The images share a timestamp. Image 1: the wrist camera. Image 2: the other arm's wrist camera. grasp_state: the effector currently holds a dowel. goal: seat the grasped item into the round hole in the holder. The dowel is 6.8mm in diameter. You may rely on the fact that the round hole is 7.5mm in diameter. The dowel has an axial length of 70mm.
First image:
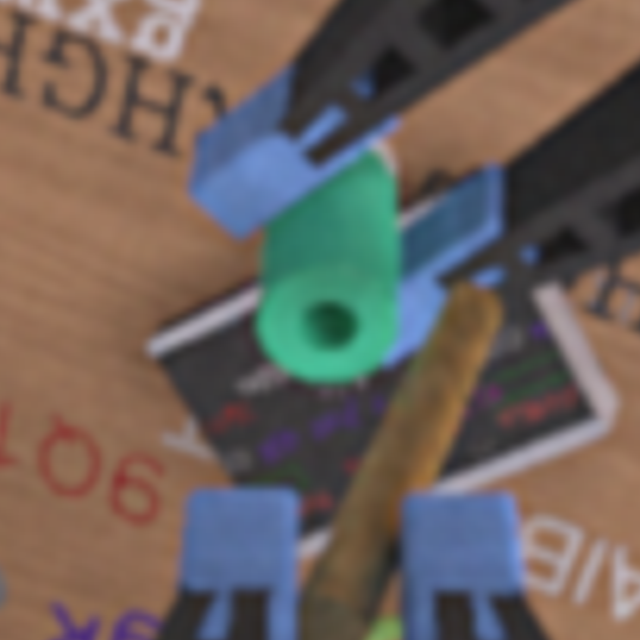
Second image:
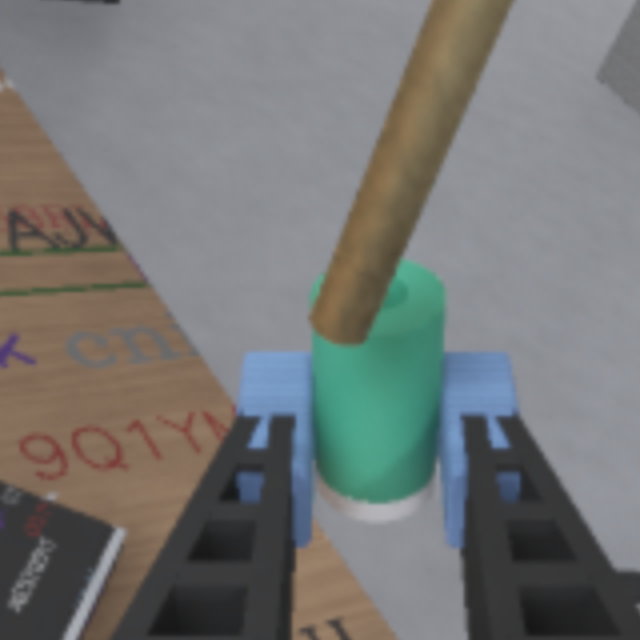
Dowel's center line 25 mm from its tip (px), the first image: [428, 403]
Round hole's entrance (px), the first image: [328, 327]
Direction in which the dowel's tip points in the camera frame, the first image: [0.22, -0.52, 0.83]
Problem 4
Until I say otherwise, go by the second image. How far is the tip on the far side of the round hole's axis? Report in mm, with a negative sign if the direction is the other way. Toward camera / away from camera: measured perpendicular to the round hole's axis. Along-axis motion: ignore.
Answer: -17.6
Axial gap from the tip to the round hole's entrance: 8.1 mm
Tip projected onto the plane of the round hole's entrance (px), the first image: [467, 268]
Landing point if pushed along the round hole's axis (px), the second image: [339, 383]
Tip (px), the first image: [470, 310]
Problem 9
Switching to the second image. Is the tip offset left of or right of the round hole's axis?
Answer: Left
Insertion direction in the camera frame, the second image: [0.00, 0.76, 0.65]
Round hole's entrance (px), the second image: [378, 292]
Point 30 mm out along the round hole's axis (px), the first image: [325, 497]
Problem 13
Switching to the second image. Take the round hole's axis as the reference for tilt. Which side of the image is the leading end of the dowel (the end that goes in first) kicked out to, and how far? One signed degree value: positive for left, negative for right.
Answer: 19°
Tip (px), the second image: [338, 325]
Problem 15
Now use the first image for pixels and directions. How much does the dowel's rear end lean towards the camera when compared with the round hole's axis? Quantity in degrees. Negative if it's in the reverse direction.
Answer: +15
